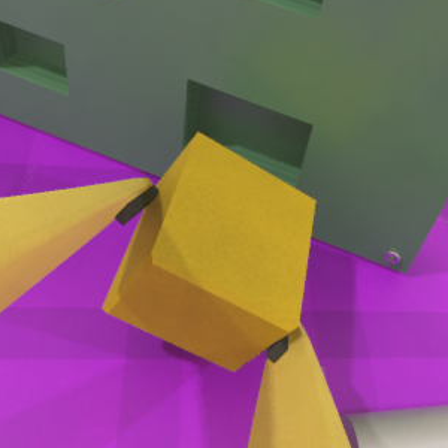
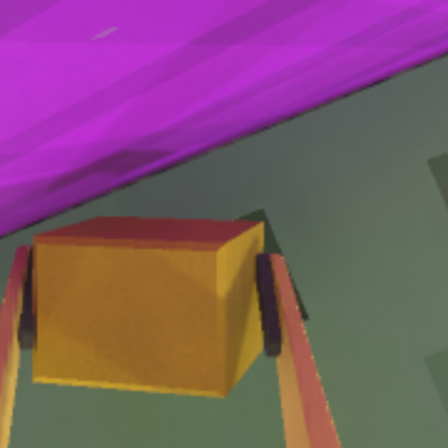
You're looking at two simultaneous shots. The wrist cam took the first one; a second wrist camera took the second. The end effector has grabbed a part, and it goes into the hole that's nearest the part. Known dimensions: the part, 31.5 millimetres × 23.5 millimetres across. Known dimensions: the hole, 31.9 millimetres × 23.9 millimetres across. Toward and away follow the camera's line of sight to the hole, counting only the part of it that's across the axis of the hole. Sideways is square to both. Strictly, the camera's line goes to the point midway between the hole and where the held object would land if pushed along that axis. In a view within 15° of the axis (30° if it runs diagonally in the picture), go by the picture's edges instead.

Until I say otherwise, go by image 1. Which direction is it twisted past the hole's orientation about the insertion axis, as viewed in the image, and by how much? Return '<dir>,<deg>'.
clockwise,23.5
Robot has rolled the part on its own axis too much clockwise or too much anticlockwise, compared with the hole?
clockwise
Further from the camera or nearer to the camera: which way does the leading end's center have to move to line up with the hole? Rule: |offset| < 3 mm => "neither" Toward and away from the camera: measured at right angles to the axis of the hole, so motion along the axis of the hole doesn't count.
Nearer
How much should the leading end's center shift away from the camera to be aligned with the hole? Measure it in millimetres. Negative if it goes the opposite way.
-3.6
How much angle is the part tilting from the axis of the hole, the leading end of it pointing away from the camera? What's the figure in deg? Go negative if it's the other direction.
5.1
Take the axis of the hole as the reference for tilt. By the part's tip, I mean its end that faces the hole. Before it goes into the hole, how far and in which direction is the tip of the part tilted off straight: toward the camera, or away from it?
5.1° away from the camera
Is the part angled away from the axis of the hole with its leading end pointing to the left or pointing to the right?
Left
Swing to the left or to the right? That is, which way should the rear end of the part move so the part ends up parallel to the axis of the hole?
Left
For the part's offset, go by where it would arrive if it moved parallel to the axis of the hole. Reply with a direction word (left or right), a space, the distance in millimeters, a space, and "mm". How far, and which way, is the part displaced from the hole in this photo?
right 4.7 mm
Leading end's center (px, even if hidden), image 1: [233, 191]
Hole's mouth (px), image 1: [243, 138]
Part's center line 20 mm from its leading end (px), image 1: [214, 257]
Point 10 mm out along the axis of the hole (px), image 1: [226, 163]
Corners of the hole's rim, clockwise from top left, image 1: [187, 78], [313, 125], [294, 192], [181, 149]
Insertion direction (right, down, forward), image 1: [0.33, -0.62, 0.71]
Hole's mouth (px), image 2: [212, 292]
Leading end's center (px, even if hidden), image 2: [181, 280]
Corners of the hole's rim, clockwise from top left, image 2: [117, 265], [263, 206], [309, 319], [161, 377]
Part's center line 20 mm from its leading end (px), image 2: [152, 298]
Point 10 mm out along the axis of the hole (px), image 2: [209, 295]
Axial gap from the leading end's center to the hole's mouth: 13.2 mm
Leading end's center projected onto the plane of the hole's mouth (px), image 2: [186, 277]
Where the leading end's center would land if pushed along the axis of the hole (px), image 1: [253, 156]
